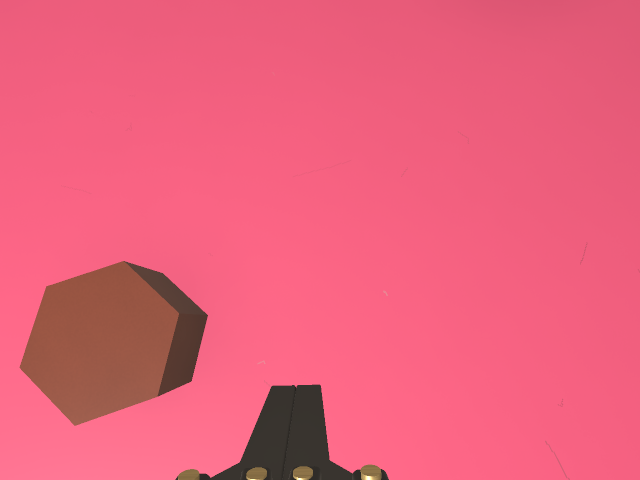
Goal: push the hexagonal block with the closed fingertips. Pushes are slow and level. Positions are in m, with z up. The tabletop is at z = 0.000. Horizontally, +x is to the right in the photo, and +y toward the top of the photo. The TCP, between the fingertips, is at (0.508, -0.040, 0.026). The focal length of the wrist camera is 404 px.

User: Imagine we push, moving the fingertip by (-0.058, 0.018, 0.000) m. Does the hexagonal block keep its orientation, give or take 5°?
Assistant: Yes
